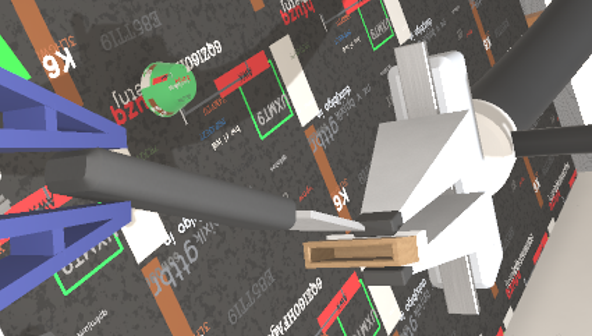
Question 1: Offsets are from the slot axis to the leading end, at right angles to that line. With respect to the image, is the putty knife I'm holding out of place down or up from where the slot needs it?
up
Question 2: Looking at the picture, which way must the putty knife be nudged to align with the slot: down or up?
Down
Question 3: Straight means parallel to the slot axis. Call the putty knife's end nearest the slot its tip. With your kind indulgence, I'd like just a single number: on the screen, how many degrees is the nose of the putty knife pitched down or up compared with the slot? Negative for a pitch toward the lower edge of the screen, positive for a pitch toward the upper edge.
-8°
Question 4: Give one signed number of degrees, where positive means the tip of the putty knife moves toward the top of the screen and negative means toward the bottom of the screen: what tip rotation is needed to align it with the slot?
8
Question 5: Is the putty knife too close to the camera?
No.
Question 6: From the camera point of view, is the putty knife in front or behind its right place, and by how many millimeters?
Behind, 2.3 mm
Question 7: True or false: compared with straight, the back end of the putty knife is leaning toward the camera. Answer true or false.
false
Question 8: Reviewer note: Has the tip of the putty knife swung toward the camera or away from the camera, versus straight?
The tip has swung 6° toward the camera.
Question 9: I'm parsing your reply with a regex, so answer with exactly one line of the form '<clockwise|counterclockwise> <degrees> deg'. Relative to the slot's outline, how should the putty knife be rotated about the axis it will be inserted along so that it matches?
counterclockwise 3 deg
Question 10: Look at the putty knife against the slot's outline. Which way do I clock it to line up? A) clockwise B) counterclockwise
B
